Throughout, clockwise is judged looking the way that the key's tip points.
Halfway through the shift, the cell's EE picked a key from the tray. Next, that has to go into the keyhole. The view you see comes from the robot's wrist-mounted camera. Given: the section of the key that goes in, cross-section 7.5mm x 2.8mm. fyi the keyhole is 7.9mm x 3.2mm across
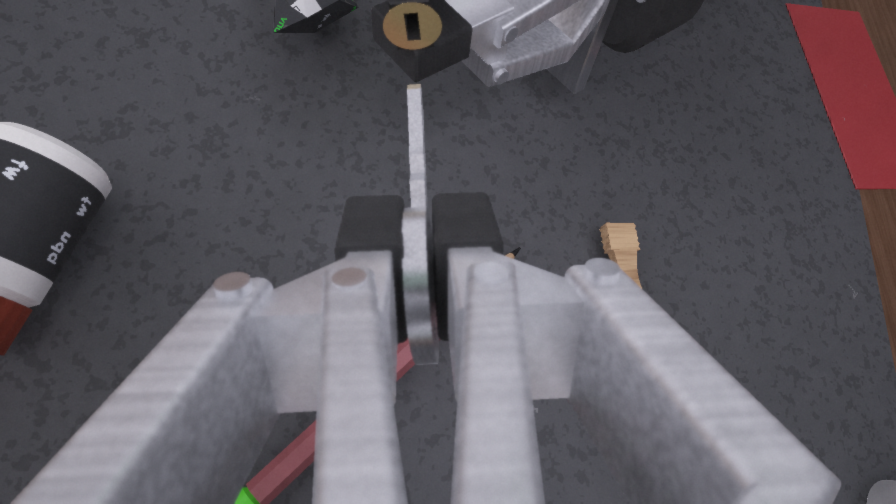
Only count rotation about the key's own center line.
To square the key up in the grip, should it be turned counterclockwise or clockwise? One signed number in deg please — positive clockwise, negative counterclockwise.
5
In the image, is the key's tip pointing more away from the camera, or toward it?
away
